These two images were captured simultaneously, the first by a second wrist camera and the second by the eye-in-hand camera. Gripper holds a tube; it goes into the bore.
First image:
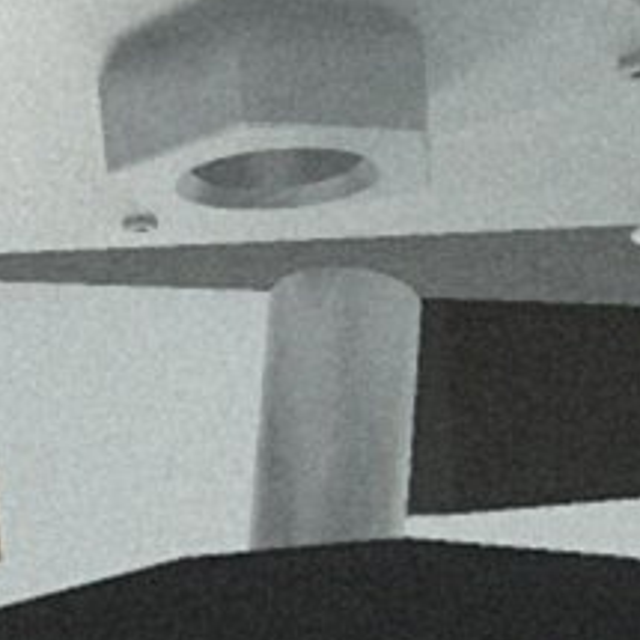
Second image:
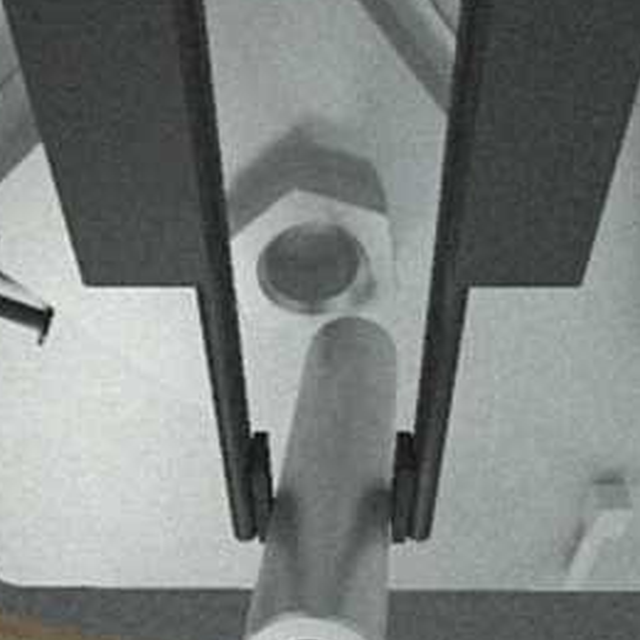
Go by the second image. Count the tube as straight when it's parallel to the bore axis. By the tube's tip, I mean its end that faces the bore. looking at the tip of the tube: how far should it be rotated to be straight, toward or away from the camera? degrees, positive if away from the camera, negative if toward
-16°
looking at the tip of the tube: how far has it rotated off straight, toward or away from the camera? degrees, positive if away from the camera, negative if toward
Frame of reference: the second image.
+16°
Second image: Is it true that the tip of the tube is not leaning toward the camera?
Yes
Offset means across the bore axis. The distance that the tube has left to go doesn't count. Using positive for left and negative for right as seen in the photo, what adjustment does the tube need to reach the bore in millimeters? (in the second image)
+6 mm
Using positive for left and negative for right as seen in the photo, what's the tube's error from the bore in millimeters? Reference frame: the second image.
-6 mm
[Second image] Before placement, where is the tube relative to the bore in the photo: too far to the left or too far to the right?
It's too far to the right.
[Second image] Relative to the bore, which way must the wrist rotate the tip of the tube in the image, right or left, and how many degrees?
Left, 7 degrees
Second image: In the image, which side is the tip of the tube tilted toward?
Right
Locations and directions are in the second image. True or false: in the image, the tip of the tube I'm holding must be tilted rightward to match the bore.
False
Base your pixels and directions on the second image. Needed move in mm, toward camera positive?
15 mm
